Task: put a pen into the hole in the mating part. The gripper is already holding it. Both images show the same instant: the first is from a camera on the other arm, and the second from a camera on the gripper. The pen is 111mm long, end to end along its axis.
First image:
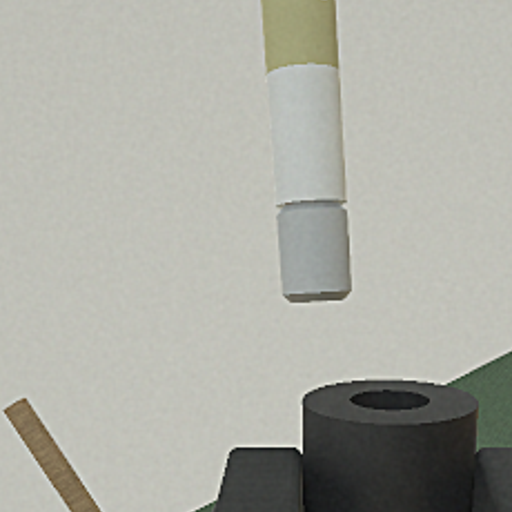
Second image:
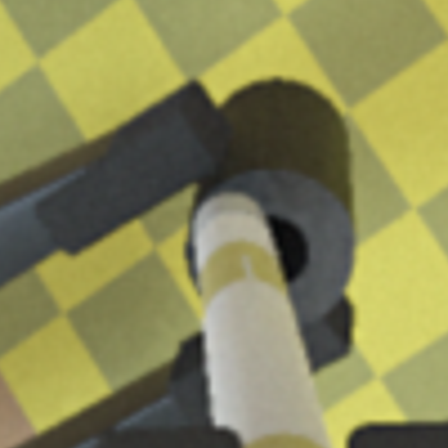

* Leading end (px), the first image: (317, 301)
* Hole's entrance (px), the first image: (389, 399)
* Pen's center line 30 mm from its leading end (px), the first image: (300, 30)
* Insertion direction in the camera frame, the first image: [0.00, 0.94, 0.33]
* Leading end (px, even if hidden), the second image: (229, 227)
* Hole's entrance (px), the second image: (270, 252)
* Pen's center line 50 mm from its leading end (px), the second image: (253, 347)
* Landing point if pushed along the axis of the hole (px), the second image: (234, 193)
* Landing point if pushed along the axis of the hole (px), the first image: (317, 398)
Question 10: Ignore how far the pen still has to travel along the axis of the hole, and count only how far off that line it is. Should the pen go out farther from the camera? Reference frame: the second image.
Yes
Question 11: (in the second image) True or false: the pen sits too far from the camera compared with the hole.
False
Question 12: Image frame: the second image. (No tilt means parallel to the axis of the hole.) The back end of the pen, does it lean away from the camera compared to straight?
No
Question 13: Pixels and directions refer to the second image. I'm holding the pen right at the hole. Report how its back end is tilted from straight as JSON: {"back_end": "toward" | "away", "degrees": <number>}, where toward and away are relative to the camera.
{"back_end": "toward", "degrees": 8}
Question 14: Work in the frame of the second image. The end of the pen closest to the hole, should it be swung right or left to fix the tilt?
It should be swung right.
